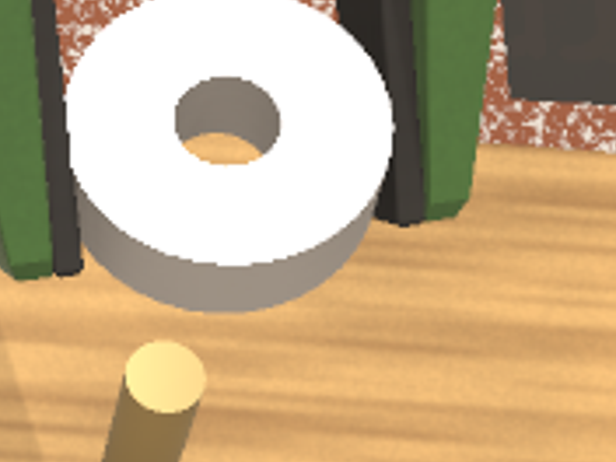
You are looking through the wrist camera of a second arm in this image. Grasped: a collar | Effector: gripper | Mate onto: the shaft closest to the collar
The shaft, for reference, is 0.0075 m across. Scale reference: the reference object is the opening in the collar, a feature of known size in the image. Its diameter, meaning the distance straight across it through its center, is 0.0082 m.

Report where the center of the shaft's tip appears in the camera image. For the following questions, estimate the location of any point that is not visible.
(165, 376)

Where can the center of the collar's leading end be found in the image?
(217, 177)

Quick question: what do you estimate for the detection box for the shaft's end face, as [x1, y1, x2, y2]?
[125, 341, 205, 412]

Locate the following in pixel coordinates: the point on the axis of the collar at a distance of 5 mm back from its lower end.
(223, 142)

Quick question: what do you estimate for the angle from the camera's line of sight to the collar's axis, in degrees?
32

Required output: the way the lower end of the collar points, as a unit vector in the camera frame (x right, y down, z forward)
[0.05, 0.41, 0.91]

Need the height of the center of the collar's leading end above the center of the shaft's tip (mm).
32

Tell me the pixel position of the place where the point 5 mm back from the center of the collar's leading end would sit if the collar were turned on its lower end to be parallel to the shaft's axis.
(227, 141)

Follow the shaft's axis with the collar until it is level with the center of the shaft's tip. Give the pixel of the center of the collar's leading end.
(162, 364)

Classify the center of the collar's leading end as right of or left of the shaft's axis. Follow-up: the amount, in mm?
1 mm left

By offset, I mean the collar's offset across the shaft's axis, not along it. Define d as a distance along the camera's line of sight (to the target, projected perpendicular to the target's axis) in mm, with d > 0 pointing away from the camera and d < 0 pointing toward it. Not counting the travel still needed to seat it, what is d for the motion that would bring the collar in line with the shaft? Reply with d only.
-1

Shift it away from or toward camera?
Toward

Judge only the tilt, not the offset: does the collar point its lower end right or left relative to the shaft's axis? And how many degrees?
4° right

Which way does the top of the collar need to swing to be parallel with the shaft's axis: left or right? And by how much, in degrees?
4° right

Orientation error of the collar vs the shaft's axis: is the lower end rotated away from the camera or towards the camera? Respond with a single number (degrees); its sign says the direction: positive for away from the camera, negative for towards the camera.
2
